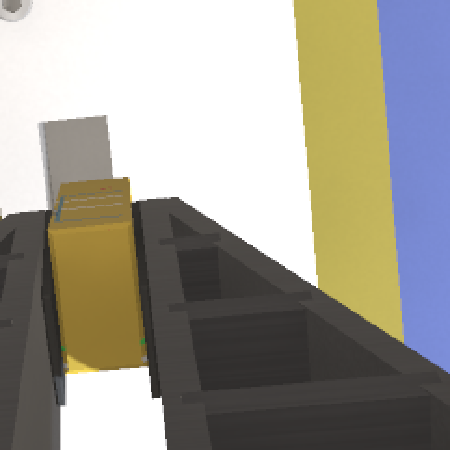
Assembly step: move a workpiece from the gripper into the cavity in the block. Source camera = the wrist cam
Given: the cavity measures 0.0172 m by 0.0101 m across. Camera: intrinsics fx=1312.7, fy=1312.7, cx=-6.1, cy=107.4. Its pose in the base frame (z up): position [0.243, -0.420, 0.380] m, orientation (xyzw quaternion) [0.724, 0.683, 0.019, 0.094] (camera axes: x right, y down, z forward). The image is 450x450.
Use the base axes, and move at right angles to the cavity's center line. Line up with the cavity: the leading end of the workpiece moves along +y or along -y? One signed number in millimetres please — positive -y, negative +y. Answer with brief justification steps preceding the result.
Move right ≈ -3.9 mm, along [0.07, 1.00, 0.00]
Move down in the image ≈ -4.4 mm, along [1.00, -0.07, 0.00]
y: -3.9 × 1.0 + -4.4 × -0.07 = -3.6 mm
So: 3.6
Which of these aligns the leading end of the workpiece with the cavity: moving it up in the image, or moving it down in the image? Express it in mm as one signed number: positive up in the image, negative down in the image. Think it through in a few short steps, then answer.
Tip at (101, 239), cavity at (78, 175)
Gap along the axis ≈ 18.9 mm
Pushed straight in, it lands at (104, 205)
Its miss has a component of 29.4 px down in the image
Scale that way ≈ 6.61 px/mm
Offset = 29.4 / 6.61 = 4.4 mm
So: 4.4
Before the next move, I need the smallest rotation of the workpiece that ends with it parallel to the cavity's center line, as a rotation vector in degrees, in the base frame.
[1, 3, 0]
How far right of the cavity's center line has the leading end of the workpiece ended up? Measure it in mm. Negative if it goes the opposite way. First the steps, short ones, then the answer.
Tip at (101, 239), cavity at (78, 175)
Gap along the axis ≈ 18.9 mm
Pushed straight in, it lands at (104, 205)
Its miss has a component of 26.2 px right
Scale that way ≈ 6.78 px/mm
Offset = 26.2 / 6.78 = 3.9 mm
So: 3.9
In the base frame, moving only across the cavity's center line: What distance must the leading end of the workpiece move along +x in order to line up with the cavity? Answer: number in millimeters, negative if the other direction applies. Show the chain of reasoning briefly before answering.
Move right ≈ -3.9 mm, along [0.07, 1.00, 0.00]
Move down in the image ≈ -4.4 mm, along [1.00, -0.07, 0.00]
x: -3.9 × 0.07 + -4.4 × 1.0 = -4.7 mm
So: -4.7
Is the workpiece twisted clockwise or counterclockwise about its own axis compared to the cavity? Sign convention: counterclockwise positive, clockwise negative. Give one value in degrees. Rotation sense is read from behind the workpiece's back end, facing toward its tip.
0
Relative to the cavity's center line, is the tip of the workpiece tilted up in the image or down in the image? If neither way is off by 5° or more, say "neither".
neither
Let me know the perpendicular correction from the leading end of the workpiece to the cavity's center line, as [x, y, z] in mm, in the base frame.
[-4.7, -3.6, 0.0]
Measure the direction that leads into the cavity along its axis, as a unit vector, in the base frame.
[0.00, 0.00, -1.00]
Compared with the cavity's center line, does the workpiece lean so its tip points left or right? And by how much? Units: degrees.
0°
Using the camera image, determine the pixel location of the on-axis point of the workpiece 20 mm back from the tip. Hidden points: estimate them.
(99, 273)
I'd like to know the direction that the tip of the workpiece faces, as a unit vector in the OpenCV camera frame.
[0.09, -0.10, 0.99]
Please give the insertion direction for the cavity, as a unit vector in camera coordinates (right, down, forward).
[0.10, -0.16, 0.98]
